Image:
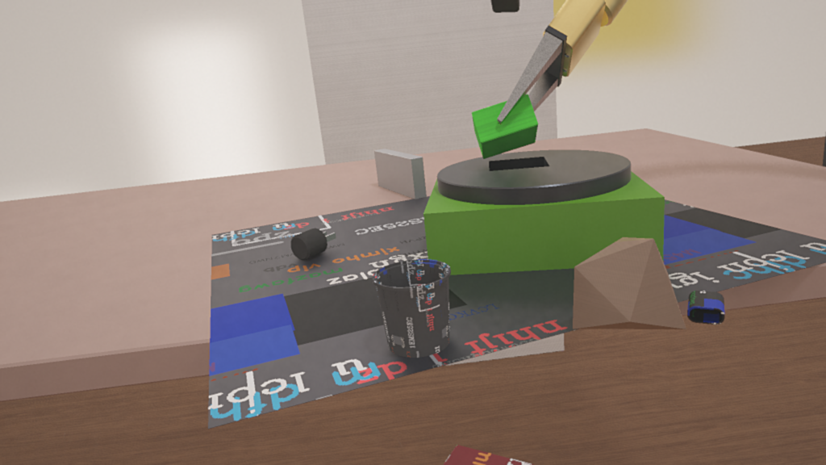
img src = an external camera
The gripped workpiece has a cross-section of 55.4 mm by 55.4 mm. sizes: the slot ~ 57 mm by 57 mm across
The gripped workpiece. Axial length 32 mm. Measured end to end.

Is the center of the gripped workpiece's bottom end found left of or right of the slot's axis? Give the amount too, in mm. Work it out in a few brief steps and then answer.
Bottom at (509, 143), slot at (517, 163)
Gap along the axis ≈ 22.0 mm
Pushed straight in, it lands at (510, 165)
Its miss has a component of 7.0 px left
Scale that way ≈ 1.02 px/mm
Offset = 7.0 / 1.02 = 6.9 mm
Final answer: 6.9 mm left

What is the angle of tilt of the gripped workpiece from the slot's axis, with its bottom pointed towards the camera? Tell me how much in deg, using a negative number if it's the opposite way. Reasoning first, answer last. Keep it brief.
If it were straight, the gripped workpiece would be seen about 82° from end-on
It's seen about 107° from end-on
Its back end leans 107 - 82 = 25° away from the camera, so its bottom points towards the camera
Final answer: 25

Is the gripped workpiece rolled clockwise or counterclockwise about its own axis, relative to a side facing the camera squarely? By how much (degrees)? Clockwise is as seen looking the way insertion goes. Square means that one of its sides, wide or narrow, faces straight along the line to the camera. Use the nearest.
6 degrees counterclockwise

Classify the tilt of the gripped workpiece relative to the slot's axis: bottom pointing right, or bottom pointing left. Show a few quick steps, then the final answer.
Bottom at (509, 143)
30 mm back along its center line: (500, 115)
If it were straight, that would be at (507, 112)
The difference has a component of 7.7 px left
At about 1.04 px/mm, that's 7.7 / 1.04 = 7.4 mm
Its back end leans asin(7.4 / 30) = 14° that way, so its bottom points right
Final answer: right

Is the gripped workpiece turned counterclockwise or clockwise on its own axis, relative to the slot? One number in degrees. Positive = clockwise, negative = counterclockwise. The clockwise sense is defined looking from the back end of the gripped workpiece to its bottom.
-3

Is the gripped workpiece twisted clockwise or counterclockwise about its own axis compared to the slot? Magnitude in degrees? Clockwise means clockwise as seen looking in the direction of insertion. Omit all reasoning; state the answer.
3 degrees counterclockwise

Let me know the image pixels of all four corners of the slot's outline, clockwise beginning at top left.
(488, 160), (543, 156), (549, 166), (489, 171)

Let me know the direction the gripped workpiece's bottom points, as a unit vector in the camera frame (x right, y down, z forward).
[0.27, 0.94, -0.19]
